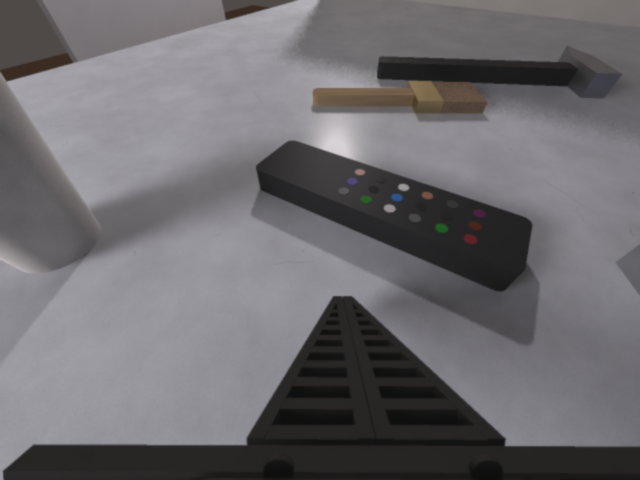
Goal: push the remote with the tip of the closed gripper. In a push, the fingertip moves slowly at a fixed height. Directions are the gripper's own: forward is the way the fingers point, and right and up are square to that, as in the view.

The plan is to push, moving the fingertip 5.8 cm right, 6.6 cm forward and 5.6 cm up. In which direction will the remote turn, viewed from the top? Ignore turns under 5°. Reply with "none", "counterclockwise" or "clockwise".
counterclockwise

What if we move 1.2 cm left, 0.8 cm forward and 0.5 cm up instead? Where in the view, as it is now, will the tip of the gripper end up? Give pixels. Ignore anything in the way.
(317, 293)

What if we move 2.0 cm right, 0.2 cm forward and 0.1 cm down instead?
(383, 310)
